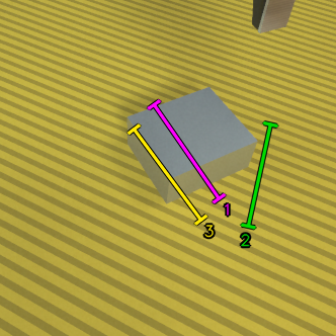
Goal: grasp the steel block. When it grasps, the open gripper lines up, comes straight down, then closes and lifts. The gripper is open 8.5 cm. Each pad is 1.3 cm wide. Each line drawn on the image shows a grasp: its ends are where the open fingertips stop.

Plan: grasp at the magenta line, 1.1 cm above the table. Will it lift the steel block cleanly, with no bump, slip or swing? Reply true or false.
true
